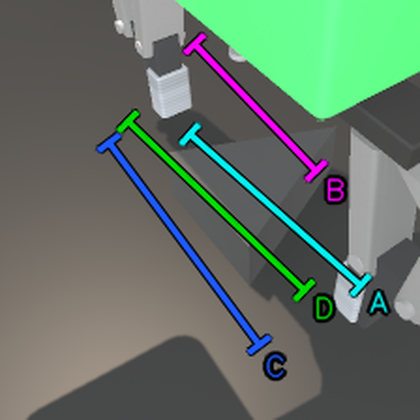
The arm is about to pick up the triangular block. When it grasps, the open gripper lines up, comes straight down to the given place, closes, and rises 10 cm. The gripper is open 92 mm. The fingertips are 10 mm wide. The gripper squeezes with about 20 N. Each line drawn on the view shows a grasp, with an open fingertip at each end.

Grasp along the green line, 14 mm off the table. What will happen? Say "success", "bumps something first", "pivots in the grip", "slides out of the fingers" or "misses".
success
